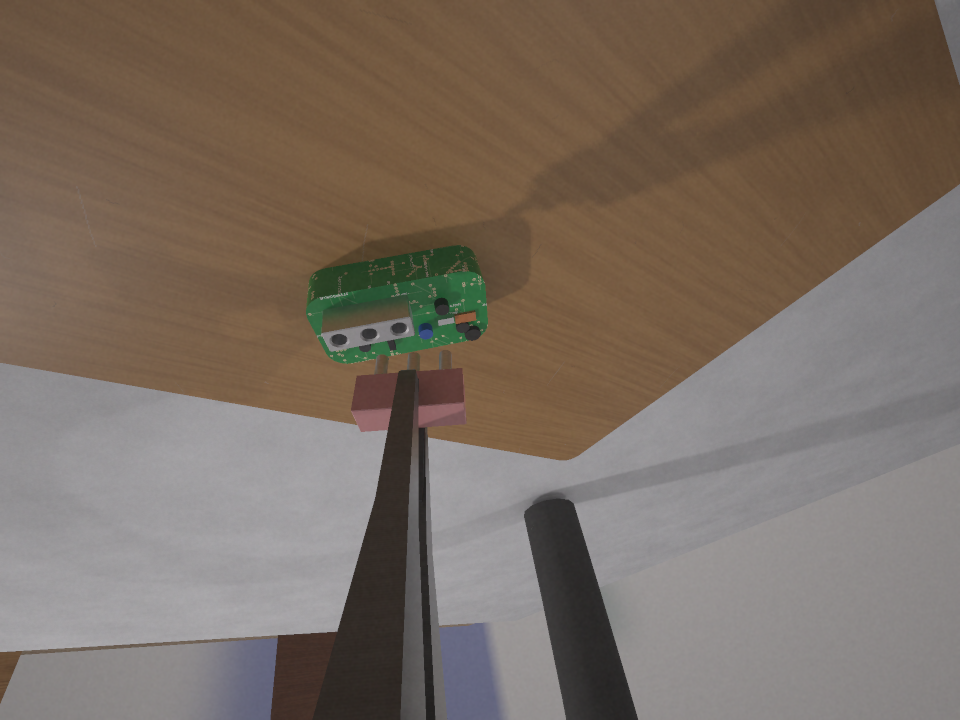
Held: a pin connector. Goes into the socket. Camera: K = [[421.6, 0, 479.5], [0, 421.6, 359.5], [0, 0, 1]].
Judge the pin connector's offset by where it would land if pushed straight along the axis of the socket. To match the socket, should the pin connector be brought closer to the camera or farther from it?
Farther

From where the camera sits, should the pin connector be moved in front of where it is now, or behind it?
behind

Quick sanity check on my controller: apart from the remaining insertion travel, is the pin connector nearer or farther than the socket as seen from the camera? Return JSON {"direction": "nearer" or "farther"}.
{"direction": "nearer"}

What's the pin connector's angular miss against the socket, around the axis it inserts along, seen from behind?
2 degrees clockwise

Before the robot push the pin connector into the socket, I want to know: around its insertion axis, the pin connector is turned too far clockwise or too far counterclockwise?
Too far clockwise

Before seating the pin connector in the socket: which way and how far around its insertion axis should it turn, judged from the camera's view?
counterclockwise 2°

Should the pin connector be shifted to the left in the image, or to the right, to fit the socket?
It should be shifted to the left.

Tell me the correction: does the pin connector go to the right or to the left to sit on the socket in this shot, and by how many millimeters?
To the left, 16.2 millimeters

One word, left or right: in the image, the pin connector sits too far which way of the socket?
right

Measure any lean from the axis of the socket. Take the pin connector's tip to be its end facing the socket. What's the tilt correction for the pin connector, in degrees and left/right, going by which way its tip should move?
8° left

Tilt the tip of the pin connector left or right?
Left

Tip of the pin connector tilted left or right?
Right
